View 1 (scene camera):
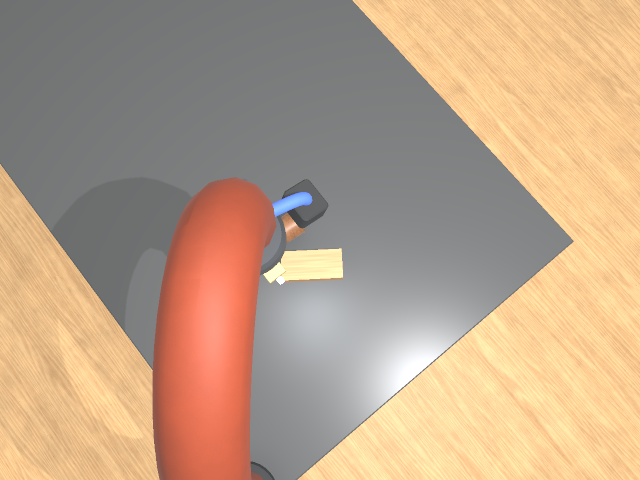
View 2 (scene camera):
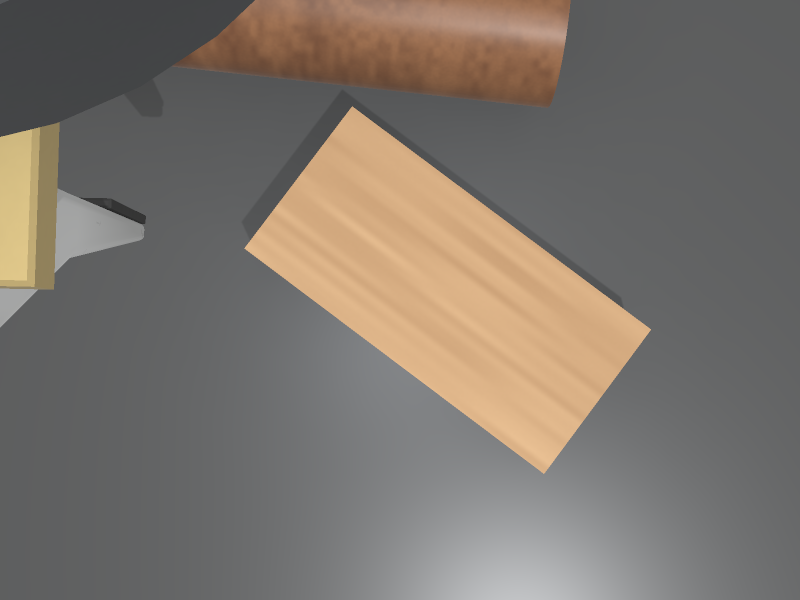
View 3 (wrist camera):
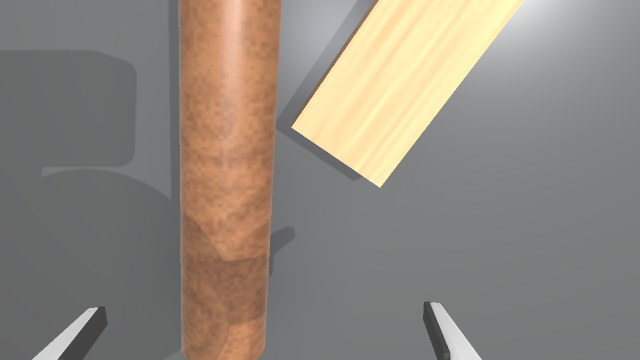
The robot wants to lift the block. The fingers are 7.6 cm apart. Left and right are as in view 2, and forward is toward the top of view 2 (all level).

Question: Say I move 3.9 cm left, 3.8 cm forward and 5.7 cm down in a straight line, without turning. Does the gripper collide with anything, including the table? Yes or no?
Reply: No
